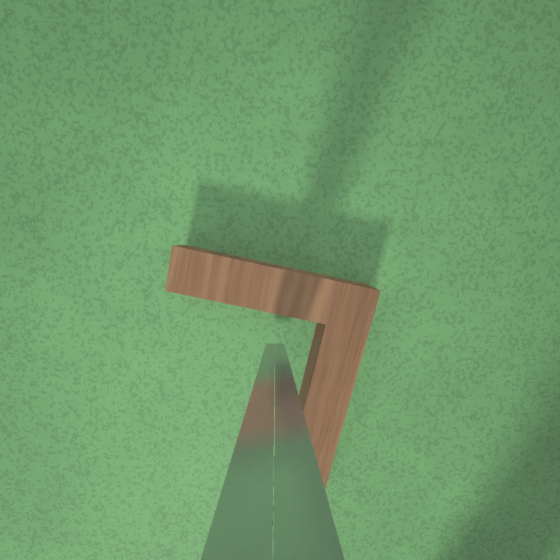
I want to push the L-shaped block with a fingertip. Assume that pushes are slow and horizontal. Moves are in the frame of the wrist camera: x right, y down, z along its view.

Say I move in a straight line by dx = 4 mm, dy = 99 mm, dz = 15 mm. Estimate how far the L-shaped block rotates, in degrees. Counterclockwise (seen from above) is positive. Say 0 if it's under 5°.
0
